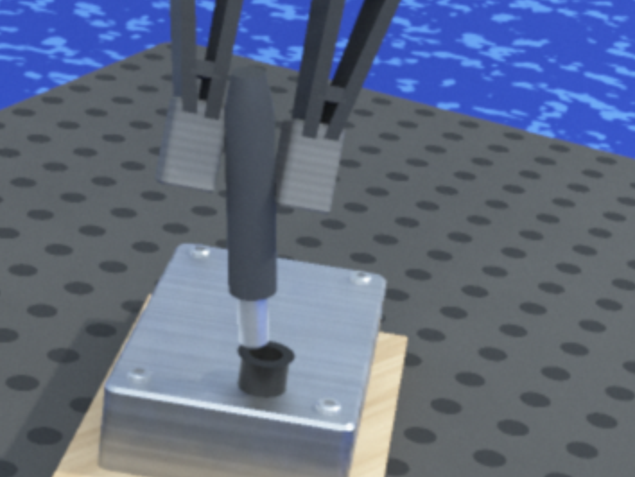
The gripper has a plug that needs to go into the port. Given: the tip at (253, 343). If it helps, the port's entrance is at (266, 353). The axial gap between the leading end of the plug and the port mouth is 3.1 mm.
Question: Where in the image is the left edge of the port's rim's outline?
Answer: (249, 351)

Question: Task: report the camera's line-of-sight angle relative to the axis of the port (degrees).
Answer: 63°

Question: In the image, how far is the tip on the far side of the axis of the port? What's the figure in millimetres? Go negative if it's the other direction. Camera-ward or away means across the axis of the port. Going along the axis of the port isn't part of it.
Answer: -2.7

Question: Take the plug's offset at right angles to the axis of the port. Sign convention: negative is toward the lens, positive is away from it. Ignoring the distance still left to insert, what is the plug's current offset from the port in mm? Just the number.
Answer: -2.7

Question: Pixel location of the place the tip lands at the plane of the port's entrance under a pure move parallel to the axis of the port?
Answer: (251, 358)

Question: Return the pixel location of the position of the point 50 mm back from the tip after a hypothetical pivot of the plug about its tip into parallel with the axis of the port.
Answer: (286, 81)

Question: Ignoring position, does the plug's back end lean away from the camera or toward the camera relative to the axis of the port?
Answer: toward

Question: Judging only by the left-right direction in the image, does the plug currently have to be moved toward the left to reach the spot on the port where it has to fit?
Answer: No

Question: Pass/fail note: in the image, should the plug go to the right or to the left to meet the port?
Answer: To the right

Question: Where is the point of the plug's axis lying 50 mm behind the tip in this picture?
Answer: (248, 85)
